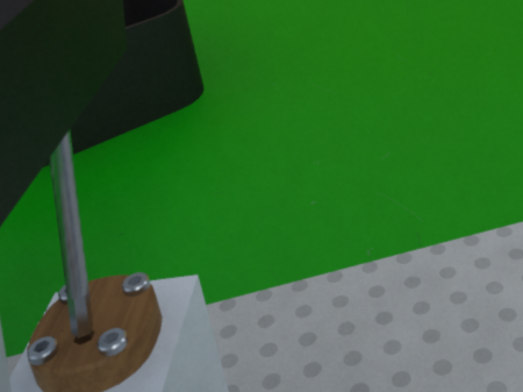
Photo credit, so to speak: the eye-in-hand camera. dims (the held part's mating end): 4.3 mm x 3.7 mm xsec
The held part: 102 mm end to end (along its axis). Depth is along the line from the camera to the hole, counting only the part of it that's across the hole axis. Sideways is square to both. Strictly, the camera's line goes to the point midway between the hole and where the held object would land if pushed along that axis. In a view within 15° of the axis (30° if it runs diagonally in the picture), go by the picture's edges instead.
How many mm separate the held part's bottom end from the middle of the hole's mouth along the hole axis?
2 mm
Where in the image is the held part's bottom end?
(82, 331)
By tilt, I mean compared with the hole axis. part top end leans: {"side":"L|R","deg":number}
{"side":"R","deg":8}
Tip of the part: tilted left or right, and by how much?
Left by 8°
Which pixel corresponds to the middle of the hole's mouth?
(84, 336)
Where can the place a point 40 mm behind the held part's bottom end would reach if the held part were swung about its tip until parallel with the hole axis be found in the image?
(27, 165)
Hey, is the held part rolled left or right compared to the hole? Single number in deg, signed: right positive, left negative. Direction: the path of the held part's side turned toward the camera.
0
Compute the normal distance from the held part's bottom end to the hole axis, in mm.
0 mm
